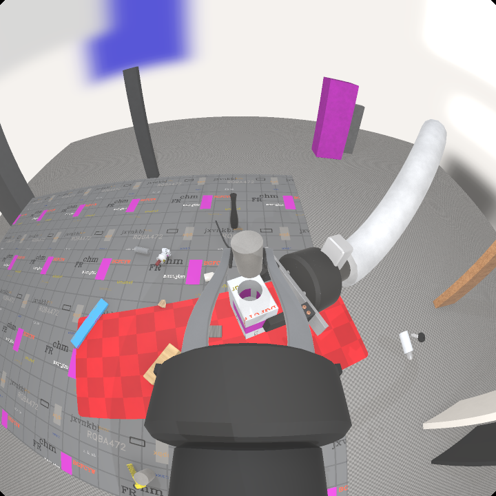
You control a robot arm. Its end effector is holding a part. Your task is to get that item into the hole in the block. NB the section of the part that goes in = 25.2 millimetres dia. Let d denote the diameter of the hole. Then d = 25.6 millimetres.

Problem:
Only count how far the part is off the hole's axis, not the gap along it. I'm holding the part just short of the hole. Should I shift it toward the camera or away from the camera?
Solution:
I should shift it toward the camera.
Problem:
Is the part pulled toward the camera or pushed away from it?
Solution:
pushed
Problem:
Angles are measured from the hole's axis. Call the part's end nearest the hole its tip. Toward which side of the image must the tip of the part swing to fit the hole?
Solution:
Left
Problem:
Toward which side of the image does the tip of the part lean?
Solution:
Right
